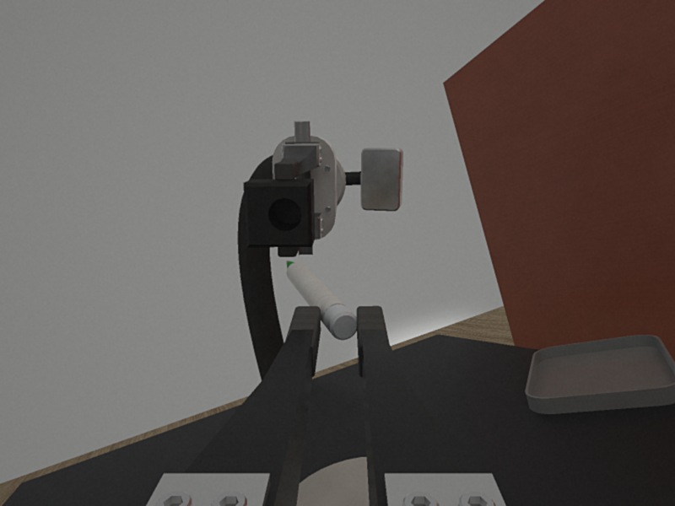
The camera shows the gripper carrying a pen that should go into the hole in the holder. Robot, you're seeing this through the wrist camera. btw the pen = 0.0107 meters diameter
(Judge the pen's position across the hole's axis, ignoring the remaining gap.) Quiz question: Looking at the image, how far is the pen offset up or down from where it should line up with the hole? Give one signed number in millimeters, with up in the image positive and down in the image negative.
-25.5 mm
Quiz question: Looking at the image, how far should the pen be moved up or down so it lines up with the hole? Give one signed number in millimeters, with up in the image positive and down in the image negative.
+25.5 mm
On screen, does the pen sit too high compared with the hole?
No
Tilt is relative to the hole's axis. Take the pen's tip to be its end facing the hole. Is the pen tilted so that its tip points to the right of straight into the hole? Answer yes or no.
no
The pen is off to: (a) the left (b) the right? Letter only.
b
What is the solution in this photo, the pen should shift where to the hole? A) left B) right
A
